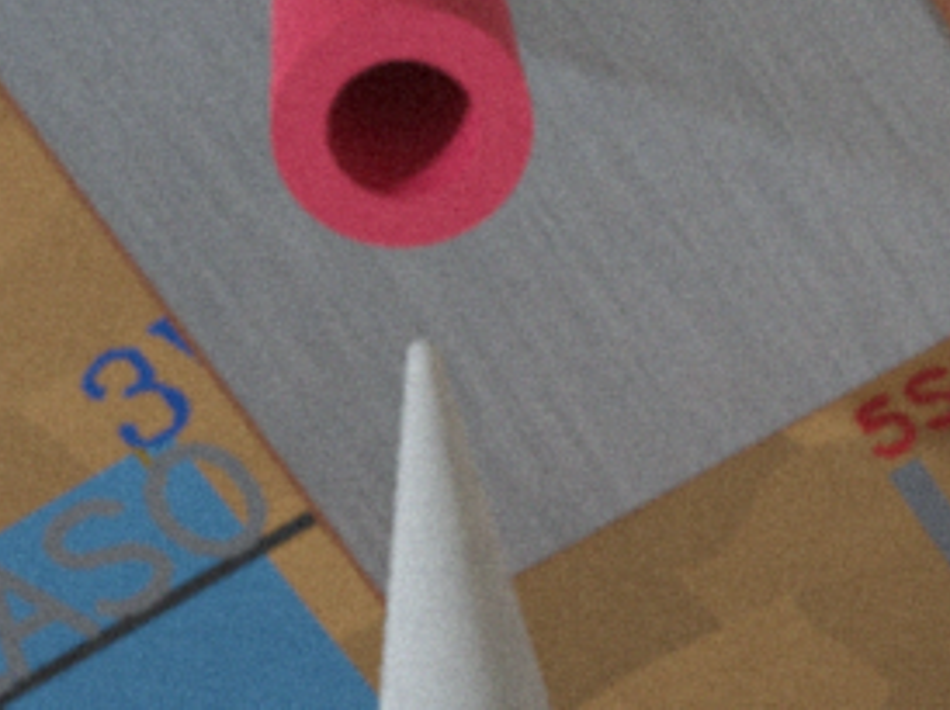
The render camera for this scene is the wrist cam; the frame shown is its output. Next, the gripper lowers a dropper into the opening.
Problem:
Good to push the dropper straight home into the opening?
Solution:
Yes. It's lined up and straight, so guide it straight in.
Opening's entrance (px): [401, 129]
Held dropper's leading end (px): [424, 354]
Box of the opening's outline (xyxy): [325, 58, 478, 198]
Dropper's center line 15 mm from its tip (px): [447, 555]
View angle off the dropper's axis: 32 degrees
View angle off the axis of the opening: 27 degrees
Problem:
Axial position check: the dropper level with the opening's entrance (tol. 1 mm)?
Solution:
No
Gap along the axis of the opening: 23.5 mm
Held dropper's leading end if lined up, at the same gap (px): [425, 353]
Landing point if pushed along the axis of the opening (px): [401, 130]
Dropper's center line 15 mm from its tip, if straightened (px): [446, 557]
